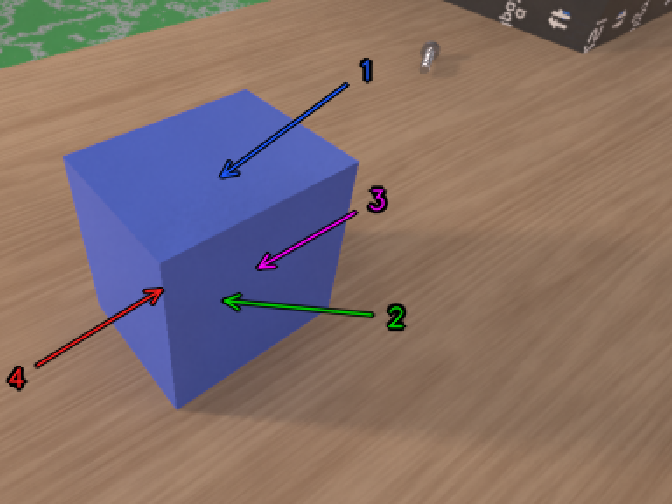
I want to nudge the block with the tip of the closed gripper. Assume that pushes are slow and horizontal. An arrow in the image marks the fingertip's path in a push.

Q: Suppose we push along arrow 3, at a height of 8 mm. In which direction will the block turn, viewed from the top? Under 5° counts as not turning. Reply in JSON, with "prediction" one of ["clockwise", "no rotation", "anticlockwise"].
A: {"prediction": "no rotation"}
